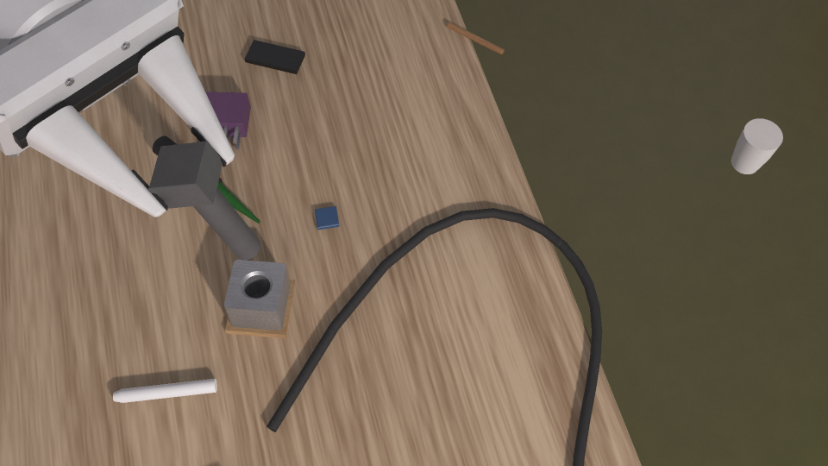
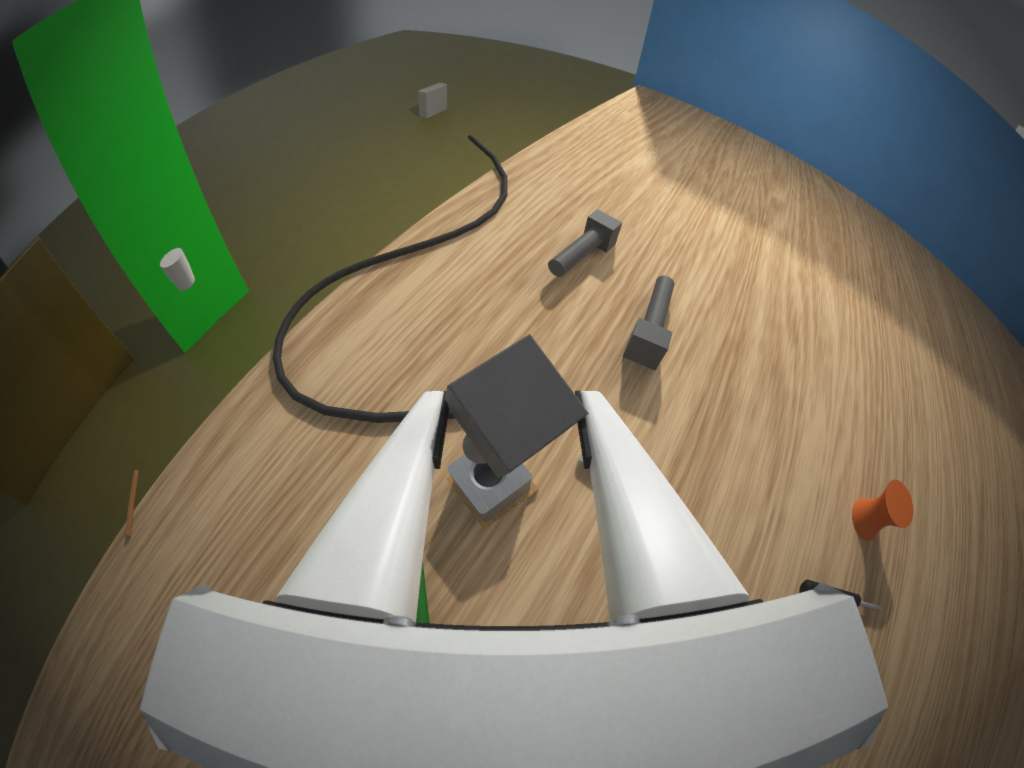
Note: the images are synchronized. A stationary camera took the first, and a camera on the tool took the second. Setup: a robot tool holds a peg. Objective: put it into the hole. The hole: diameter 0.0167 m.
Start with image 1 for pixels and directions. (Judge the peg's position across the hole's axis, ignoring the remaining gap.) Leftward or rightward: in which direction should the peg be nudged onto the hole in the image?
Leftward
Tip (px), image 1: (247, 247)
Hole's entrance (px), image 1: (256, 284)
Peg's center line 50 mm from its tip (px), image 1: (208, 201)
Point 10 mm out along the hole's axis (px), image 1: (254, 276)
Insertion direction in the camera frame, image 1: [-0.02, 0.55, 0.83]
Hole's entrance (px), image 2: (488, 471)
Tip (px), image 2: (480, 445)
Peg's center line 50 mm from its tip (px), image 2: (498, 424)
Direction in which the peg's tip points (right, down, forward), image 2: [-0.22, 0.28, 0.93]
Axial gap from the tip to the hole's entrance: 42.2 mm
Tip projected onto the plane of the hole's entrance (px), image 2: (486, 471)
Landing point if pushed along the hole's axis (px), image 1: (257, 283)
